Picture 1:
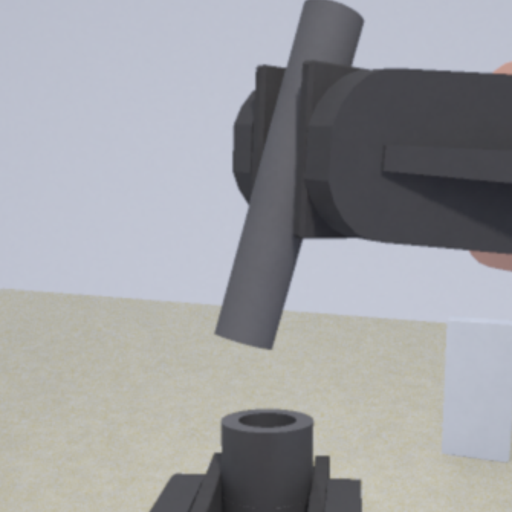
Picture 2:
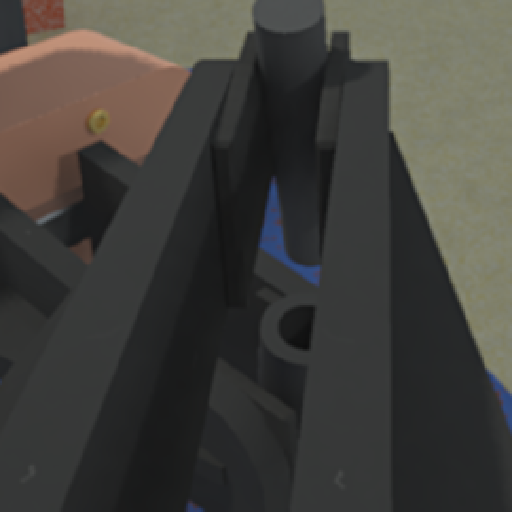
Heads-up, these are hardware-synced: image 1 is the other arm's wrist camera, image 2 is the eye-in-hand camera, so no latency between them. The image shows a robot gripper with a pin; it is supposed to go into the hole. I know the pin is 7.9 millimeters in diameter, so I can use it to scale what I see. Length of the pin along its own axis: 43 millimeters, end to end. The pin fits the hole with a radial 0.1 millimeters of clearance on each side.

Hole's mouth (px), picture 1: (267, 419)
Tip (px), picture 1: (243, 341)
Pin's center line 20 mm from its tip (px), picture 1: (284, 192)
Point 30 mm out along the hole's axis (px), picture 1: (267, 196)
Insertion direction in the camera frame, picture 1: [-0.01, 0.98, 0.21]
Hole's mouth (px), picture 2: (307, 327)
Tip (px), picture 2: (312, 241)
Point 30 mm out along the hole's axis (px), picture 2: (320, 145)
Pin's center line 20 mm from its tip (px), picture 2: (302, 145)
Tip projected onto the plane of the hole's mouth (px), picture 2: (307, 305)
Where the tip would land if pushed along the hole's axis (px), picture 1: (244, 424)
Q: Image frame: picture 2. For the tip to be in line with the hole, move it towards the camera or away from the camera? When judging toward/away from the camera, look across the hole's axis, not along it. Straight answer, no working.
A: Towards
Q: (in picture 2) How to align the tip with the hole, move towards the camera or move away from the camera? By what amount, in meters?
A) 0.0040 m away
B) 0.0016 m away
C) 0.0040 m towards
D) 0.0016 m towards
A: C
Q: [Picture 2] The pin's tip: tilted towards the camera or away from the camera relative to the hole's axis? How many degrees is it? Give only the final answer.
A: 15° away
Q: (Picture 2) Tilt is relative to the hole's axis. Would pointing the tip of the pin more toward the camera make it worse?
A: No
